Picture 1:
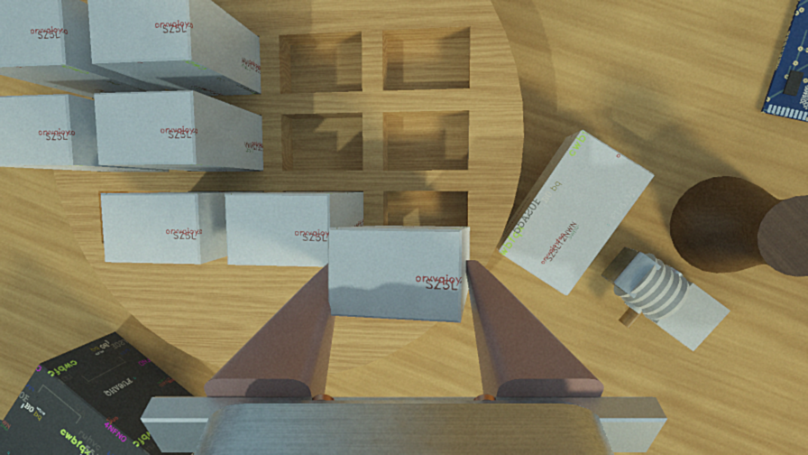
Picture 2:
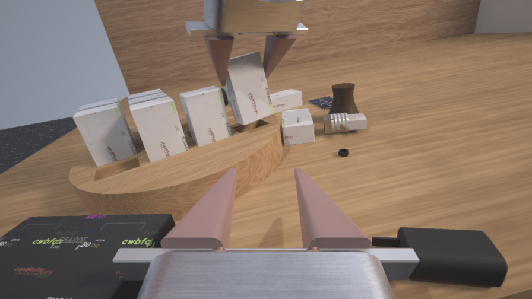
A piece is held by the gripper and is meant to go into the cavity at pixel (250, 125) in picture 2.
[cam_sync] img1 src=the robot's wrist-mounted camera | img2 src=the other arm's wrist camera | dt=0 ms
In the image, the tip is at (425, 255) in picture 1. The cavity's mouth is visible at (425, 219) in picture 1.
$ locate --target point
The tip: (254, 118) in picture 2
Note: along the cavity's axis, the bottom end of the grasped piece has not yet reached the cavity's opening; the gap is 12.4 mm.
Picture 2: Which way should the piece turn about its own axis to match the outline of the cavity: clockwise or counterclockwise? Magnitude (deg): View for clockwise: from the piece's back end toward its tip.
0.0°
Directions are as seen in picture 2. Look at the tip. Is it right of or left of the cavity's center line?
Right
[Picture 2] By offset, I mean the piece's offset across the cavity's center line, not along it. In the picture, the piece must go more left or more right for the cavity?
More left
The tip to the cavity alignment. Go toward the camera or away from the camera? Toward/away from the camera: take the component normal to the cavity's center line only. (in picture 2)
Away
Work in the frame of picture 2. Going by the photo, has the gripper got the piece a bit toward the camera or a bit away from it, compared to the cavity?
A bit toward the camera, 13.0 mm.
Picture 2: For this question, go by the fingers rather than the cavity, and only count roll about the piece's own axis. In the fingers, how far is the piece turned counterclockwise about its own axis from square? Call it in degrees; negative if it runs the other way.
-0.7
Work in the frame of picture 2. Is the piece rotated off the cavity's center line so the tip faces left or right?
Right
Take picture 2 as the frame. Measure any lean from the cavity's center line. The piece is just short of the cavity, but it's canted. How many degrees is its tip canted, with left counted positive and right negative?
-5.4°
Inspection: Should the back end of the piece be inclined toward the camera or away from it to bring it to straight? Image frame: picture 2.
The back end should be inclined 2.6° toward the camera.
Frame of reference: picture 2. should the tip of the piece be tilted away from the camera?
yes
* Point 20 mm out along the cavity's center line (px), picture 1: (421, 223)
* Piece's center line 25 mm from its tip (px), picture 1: (416, 260)
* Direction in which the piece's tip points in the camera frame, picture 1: [0.18, -0.01, 0.98]
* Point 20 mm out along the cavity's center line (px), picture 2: (247, 109)
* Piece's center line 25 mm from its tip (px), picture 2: (248, 96)
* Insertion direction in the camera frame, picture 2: [0.14, 0.89, 0.42]
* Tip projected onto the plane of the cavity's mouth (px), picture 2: (256, 128)
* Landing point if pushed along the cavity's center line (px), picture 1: (426, 251)
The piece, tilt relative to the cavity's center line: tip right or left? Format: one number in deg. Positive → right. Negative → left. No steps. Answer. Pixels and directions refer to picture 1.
3.9
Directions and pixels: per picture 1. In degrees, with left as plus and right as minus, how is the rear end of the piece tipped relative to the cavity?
+3.9°
